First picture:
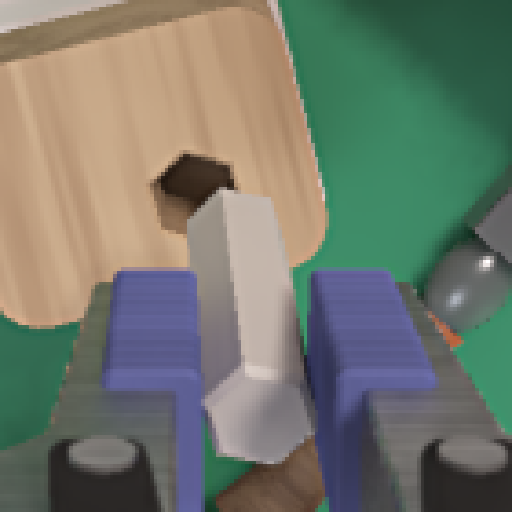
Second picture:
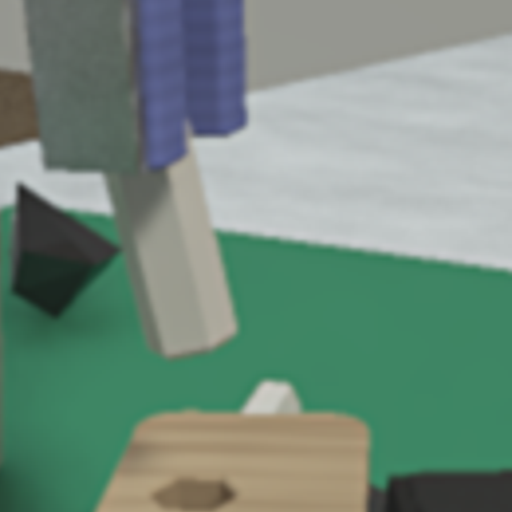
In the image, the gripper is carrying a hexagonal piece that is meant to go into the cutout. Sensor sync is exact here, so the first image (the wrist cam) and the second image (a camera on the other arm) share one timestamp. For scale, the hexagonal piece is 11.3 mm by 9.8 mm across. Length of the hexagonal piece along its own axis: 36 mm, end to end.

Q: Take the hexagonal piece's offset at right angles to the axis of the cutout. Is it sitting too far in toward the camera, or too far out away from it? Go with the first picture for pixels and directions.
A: Too far in toward the camera

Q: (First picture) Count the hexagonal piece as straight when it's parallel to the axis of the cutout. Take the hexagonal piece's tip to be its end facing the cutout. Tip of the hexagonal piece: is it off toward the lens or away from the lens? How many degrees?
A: Toward the lens, 11°

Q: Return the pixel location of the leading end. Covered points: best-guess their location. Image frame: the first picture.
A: [234, 228]

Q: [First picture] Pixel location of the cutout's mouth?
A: [195, 198]

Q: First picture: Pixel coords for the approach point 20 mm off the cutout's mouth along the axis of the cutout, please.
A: [198, 246]

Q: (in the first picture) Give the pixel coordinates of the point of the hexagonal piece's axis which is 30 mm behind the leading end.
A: [255, 380]

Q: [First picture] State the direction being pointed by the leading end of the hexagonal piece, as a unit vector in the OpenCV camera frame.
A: [-0.03, -0.34, 0.94]

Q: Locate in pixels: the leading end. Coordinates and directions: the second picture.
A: [193, 345]

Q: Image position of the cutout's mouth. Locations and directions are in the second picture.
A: [193, 492]

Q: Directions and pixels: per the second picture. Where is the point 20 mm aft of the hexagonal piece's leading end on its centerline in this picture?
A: [154, 185]

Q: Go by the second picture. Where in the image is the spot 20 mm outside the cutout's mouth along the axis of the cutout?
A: [186, 350]

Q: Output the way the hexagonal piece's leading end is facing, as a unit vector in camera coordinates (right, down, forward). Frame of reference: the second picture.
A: [0.24, 0.90, 0.36]

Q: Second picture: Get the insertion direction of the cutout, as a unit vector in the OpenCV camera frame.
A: [0.05, 0.91, 0.42]

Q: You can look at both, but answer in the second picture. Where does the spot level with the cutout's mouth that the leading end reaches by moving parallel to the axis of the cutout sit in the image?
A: [201, 507]

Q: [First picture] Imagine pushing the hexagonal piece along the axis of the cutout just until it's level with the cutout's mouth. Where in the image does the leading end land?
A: [227, 177]

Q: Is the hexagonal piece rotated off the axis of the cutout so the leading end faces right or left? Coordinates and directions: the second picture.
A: right

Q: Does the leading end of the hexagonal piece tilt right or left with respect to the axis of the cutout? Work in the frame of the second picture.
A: right
